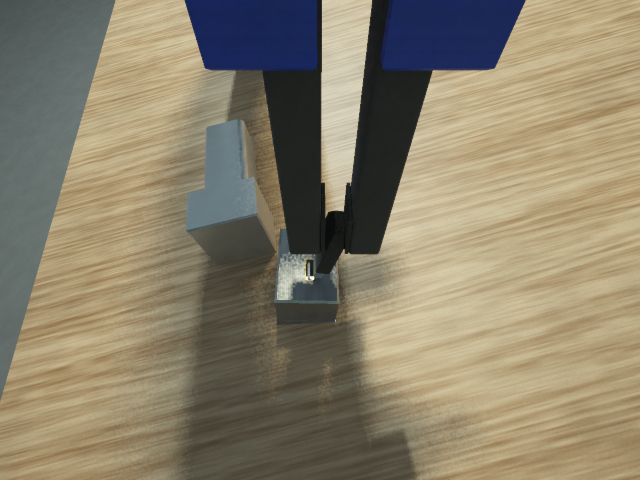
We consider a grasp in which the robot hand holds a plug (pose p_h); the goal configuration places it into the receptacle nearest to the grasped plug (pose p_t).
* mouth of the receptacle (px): (310, 269)
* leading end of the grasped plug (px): (317, 267)
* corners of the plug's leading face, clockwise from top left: (313, 257), (321, 258), (321, 278), (313, 277)
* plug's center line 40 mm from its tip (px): (336, 227)
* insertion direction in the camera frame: [-0.05, 0.53, 0.85]
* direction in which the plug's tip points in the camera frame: [-0.21, 0.50, 0.84]
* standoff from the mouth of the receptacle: 4 mm
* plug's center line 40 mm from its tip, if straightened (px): (321, 225)
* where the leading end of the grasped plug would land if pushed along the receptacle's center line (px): (317, 271)

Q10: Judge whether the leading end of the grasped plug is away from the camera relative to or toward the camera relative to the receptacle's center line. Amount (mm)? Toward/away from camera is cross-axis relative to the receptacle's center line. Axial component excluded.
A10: toward, 1 mm

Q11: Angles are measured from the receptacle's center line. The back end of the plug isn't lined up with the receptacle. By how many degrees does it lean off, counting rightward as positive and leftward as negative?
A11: +10°

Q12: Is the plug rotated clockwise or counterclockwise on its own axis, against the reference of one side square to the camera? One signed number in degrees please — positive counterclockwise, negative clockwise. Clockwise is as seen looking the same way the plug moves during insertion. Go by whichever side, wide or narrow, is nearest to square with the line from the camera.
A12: +23

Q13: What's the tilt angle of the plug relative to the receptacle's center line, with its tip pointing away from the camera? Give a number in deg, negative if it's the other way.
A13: +1

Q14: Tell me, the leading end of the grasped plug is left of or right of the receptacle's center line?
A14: right
